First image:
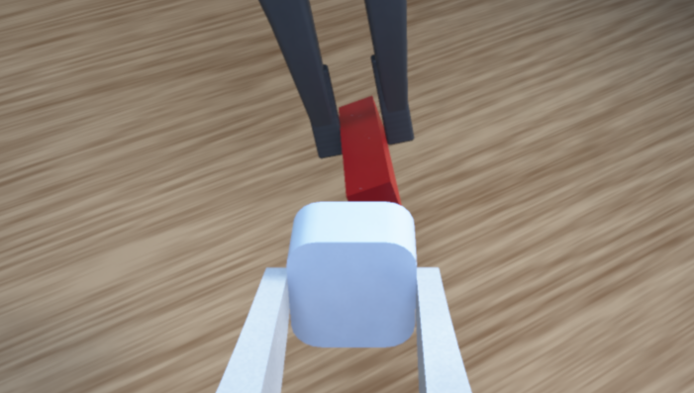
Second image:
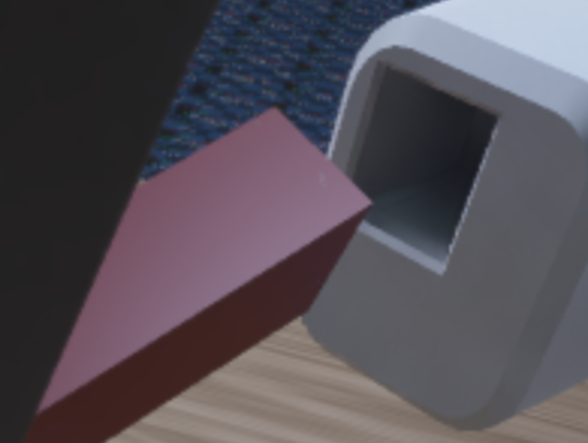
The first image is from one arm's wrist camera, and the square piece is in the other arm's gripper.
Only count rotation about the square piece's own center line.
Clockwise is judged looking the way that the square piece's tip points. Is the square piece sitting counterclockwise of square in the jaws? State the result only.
No

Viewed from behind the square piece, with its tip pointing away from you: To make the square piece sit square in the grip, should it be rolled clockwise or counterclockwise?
Counterclockwise

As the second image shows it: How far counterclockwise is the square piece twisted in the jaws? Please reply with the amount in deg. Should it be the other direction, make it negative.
-8

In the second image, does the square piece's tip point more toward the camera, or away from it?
Away
